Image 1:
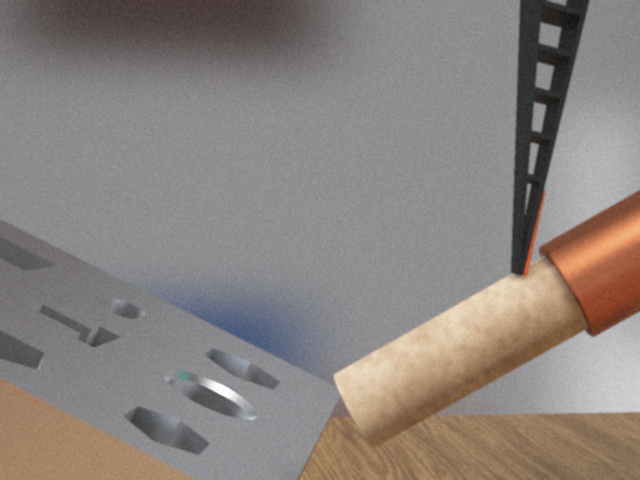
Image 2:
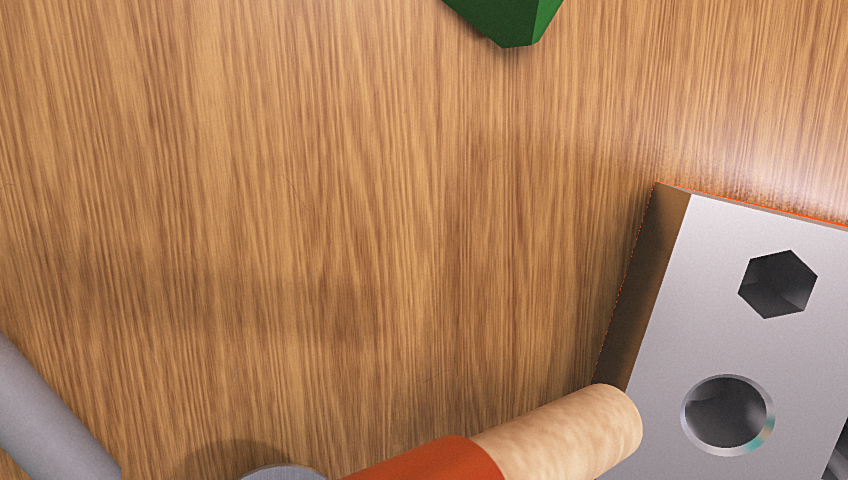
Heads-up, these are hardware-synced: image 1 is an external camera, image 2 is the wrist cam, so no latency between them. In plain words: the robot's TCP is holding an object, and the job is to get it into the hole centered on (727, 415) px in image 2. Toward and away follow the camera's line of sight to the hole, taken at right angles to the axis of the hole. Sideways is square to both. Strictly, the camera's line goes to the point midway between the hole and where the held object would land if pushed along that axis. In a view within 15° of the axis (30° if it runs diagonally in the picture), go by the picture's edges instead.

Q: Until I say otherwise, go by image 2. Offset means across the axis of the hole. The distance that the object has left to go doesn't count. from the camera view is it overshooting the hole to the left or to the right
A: to the left
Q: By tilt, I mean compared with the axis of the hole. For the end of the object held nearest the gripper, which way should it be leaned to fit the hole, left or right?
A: right
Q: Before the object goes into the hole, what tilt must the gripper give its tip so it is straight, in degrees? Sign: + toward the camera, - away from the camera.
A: +22°
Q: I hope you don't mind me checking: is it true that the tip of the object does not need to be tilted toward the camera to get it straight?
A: No
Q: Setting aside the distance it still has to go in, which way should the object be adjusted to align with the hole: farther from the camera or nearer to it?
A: Farther
